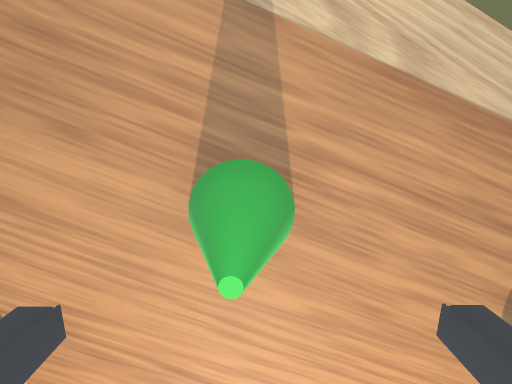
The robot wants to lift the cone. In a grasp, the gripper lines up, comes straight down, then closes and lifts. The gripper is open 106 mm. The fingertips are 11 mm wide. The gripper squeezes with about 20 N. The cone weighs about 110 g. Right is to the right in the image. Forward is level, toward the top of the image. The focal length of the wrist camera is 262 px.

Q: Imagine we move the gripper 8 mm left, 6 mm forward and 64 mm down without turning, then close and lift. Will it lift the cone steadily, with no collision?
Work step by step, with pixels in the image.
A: Open fingertips: (133, 224) and (338, 224)
Their height above the table: 34 mm
Way in: clear.
The fingers overlap it by 51 mm from their tips.
Width at the pads: 44 mm
Once gripped, the pads press on it about 20° from head-on.
Weight: about 110 g
Center of mass: (239, 225), 4 mm horizontally from the middle of where it's gripped
The pads can hold that.
Answer: Yes

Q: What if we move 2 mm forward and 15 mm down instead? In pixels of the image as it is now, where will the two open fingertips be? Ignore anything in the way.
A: (95, 284) and (408, 283)

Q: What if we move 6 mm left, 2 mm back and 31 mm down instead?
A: (104, 272) and (370, 271)

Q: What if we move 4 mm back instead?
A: (66, 334) and (436, 332)

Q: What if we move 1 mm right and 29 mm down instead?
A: (118, 268) and (389, 268)

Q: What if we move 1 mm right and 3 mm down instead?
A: (76, 312) and (435, 311)
